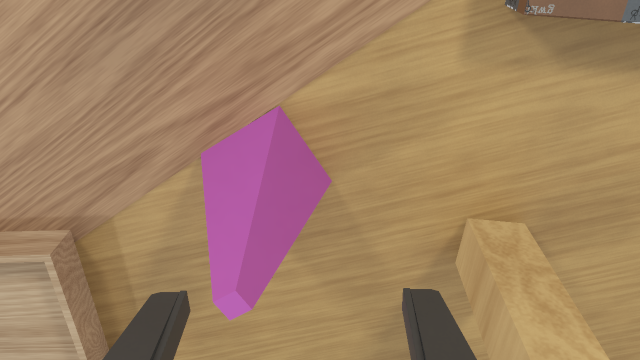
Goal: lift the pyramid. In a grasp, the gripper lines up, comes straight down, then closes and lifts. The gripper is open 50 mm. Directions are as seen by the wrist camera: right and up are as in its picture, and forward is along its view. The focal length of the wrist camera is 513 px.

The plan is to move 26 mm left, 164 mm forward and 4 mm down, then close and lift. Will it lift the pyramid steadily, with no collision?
No.

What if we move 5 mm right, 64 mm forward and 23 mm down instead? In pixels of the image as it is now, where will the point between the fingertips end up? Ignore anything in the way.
(317, 321)

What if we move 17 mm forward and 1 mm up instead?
(298, 282)

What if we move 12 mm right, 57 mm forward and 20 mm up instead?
(336, 201)

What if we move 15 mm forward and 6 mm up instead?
(297, 263)

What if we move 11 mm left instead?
(246, 299)

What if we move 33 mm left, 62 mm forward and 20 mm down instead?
(210, 313)
